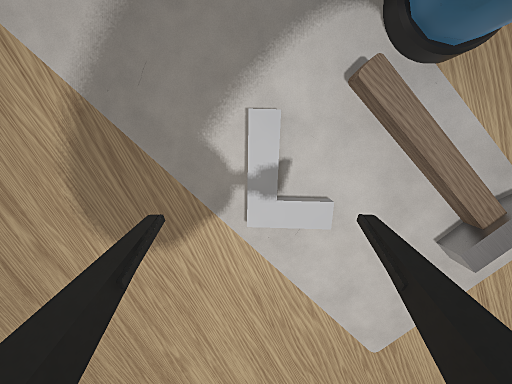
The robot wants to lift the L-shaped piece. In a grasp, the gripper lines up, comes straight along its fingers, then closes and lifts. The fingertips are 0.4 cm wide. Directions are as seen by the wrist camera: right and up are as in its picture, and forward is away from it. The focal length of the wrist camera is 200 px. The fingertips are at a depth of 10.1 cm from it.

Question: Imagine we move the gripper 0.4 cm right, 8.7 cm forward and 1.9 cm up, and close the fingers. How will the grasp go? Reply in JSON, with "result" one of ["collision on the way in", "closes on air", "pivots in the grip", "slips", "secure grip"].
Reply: {"result": "secure grip"}

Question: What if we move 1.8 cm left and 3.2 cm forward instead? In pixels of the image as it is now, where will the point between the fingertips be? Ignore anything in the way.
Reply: (231, 211)

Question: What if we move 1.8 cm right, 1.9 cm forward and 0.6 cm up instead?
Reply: (289, 203)

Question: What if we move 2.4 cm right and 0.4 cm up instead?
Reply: (307, 208)

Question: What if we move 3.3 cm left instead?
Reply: (194, 217)

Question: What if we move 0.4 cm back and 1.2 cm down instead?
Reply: (260, 242)

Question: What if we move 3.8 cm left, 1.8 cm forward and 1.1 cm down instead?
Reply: (194, 231)

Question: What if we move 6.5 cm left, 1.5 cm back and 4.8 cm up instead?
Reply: (109, 110)
